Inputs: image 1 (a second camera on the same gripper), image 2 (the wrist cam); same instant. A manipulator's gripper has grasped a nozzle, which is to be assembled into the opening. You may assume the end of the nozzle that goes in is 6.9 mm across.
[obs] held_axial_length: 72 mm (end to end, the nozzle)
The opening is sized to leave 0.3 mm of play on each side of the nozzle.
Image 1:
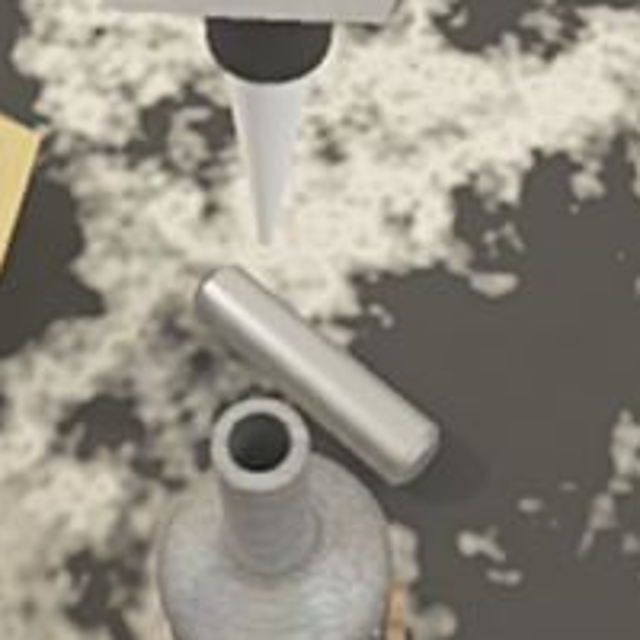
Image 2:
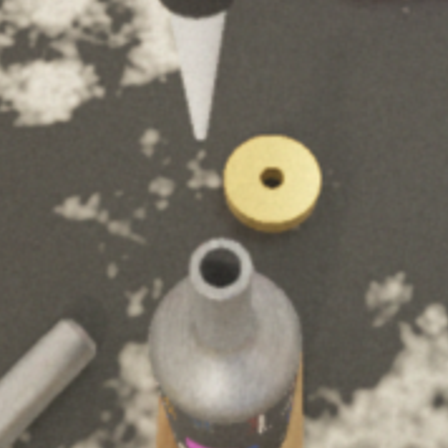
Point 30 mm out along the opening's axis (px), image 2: (215, 192)
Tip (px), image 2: (200, 135)
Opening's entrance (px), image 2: (220, 267)
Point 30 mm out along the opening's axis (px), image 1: (243, 321)

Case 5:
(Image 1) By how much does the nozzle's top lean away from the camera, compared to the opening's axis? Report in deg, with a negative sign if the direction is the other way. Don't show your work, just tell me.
-2

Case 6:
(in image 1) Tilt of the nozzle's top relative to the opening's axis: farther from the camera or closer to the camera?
Closer
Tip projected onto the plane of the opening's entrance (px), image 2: (210, 253)
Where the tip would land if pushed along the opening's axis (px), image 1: (283, 428)
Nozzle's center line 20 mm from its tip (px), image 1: (267, 114)
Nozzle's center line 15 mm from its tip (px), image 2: (198, 70)

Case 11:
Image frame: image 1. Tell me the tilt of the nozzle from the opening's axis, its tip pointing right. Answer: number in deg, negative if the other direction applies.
-3
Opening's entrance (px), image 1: (259, 442)

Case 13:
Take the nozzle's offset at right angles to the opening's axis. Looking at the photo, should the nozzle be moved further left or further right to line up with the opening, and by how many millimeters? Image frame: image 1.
Further left, 2.9 mm

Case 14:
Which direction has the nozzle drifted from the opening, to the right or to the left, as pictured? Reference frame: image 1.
It has drifted to the right.
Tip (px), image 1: (266, 239)
